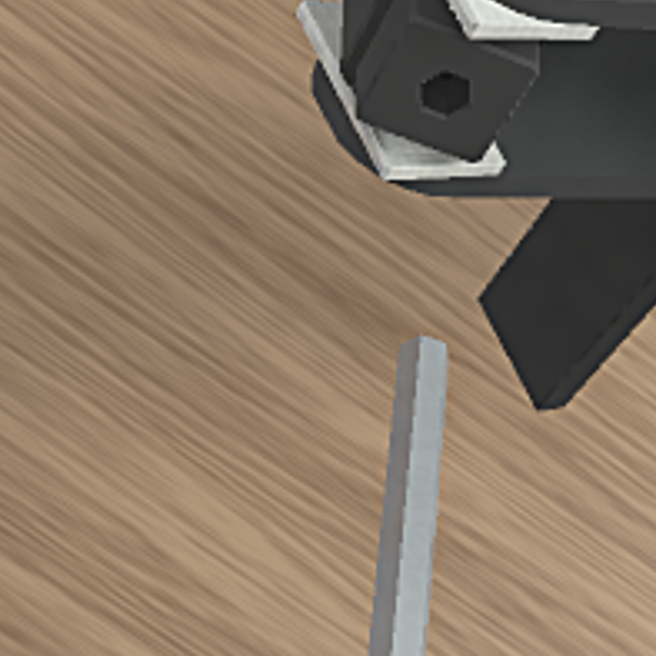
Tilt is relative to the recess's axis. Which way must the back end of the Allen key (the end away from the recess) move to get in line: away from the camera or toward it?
Away from the camera
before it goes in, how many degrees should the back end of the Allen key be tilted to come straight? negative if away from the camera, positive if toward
-2°
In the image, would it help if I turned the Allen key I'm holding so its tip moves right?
No
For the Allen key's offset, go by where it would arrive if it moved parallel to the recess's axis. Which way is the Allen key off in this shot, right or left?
It's off to the left.
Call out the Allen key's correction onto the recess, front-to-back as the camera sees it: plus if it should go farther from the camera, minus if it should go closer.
+1.4 mm
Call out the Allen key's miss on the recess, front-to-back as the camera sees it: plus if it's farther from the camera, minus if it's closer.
-1.4 mm
